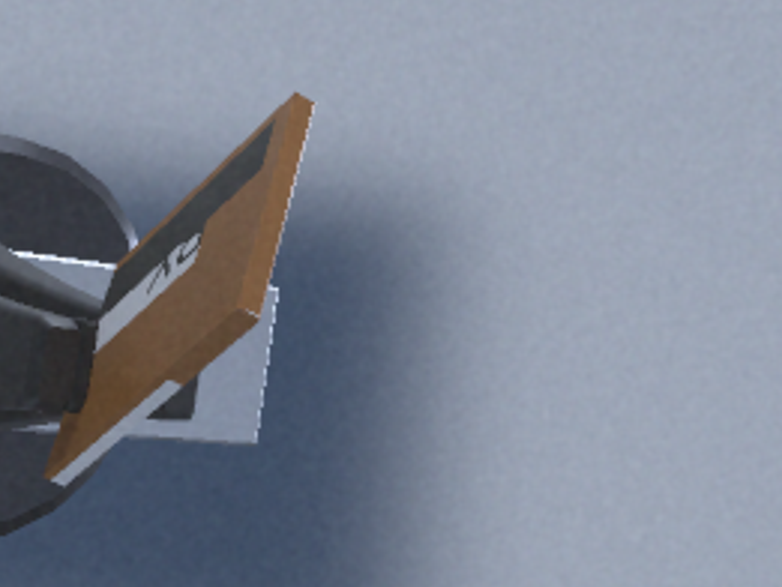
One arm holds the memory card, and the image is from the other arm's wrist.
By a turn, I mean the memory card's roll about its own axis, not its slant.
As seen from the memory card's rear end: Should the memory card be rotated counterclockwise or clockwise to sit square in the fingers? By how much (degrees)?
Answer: 23 degrees clockwise

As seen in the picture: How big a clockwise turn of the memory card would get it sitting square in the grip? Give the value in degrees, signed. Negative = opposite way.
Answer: -23

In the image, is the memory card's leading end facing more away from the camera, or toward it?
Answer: toward
